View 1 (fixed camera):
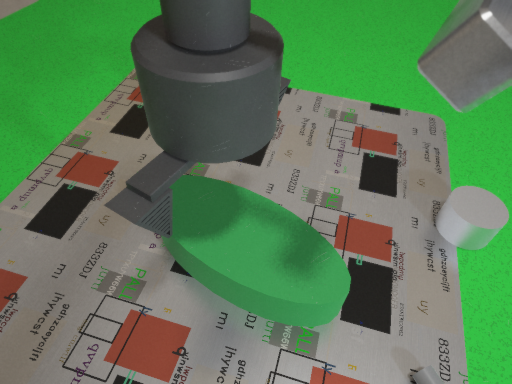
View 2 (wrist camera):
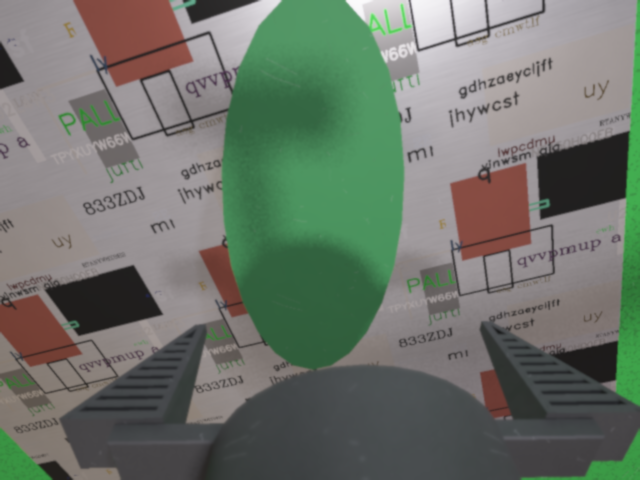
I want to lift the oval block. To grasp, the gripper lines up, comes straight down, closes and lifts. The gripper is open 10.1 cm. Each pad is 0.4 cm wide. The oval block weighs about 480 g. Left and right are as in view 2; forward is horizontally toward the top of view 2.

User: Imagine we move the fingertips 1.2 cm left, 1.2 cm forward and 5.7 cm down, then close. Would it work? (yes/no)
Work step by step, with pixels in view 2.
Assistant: Open fingertips: (204, 227) and (419, 225)
Their height above the table: 4.5 cm
Way in: clear.
Between the pads: nothing. They close 0.2 cm short of it.
Answer: no

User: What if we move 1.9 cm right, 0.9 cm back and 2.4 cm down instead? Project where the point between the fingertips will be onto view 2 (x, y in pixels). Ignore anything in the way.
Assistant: (384, 306)

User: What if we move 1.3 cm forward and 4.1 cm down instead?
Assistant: (338, 241)
